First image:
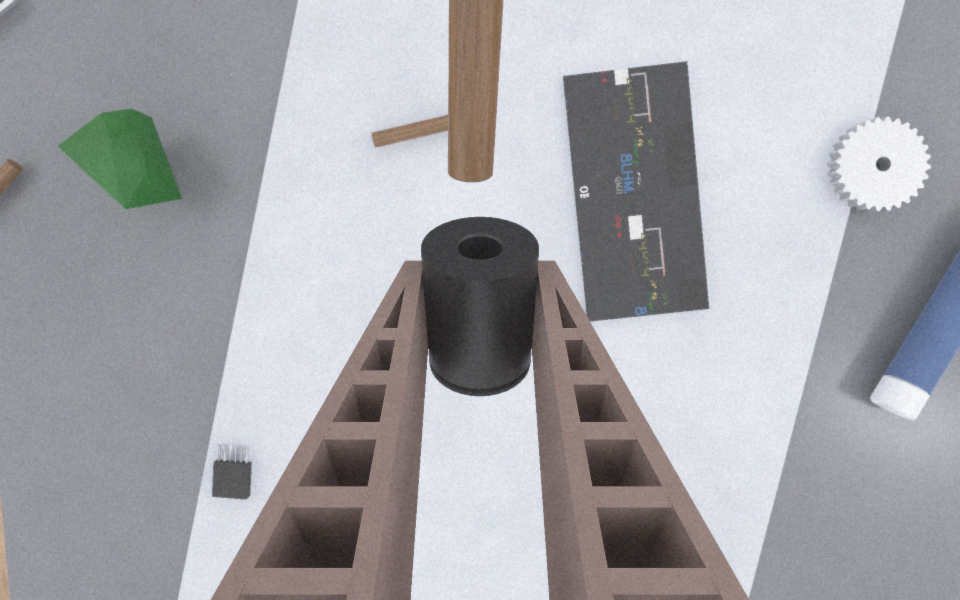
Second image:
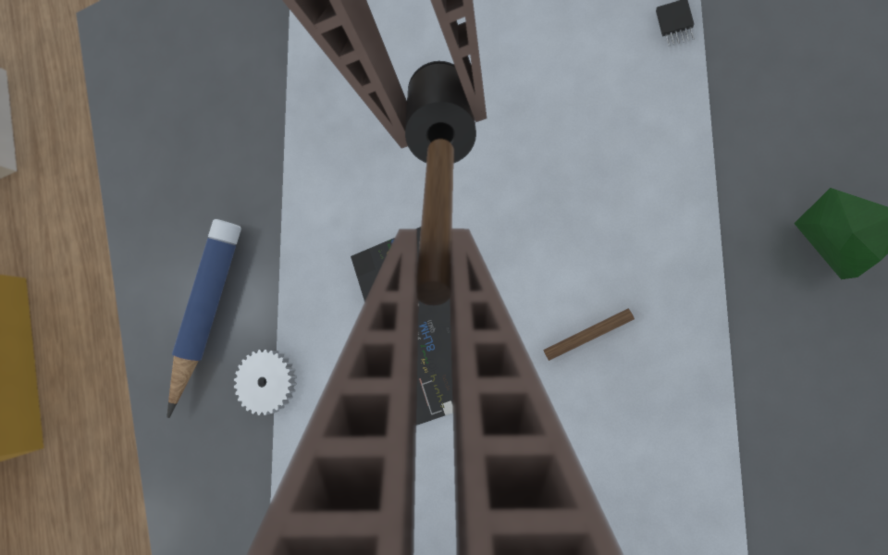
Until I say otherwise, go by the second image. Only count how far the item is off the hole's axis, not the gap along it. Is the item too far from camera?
No
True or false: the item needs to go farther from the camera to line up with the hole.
True
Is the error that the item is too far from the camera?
No
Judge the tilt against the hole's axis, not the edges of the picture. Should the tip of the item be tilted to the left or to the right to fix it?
The tip should be tilted to the left.
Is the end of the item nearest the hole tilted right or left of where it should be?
right
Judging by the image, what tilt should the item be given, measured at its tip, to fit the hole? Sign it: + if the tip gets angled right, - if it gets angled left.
-3°
